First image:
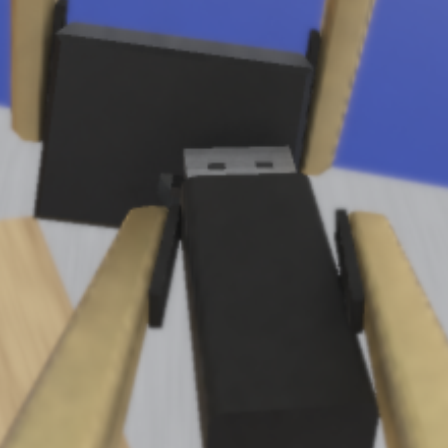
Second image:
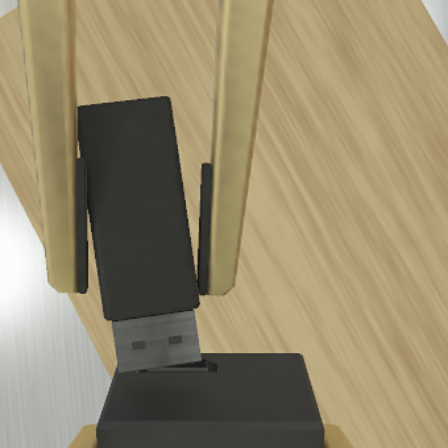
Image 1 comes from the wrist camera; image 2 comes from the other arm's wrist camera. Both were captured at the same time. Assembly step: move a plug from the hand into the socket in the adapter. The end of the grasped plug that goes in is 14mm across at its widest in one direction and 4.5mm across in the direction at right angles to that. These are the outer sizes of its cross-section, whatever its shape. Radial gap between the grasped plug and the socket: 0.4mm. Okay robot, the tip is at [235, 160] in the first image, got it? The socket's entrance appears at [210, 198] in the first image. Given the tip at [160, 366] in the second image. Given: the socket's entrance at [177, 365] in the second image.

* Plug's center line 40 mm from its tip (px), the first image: [285, 408]
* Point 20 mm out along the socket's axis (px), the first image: [211, 249]
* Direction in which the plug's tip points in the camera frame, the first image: [-0.13, -0.47, 0.88]
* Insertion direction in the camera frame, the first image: [-0.04, -0.11, 0.99]
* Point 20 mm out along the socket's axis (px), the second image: [174, 261]
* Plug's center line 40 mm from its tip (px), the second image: [127, 133]
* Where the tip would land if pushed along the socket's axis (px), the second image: [161, 382]
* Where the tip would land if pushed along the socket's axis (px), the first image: [234, 154]
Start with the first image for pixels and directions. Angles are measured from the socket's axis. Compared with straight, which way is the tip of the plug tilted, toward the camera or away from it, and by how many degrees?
Toward the camera, 22°
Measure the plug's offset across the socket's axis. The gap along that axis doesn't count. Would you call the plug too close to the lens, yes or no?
Yes
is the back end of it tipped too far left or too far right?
right
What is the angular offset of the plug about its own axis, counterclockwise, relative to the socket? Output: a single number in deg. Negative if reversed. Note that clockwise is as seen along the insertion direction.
7
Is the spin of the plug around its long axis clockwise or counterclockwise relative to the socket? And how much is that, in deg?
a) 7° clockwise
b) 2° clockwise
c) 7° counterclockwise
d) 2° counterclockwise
c
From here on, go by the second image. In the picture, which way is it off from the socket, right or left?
left
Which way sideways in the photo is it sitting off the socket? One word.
left
